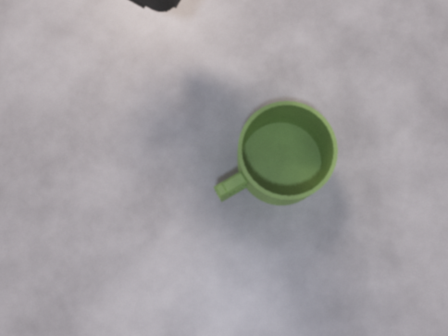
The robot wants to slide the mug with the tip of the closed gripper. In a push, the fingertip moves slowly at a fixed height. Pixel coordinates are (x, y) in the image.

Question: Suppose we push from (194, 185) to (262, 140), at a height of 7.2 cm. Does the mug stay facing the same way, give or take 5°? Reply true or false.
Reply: false
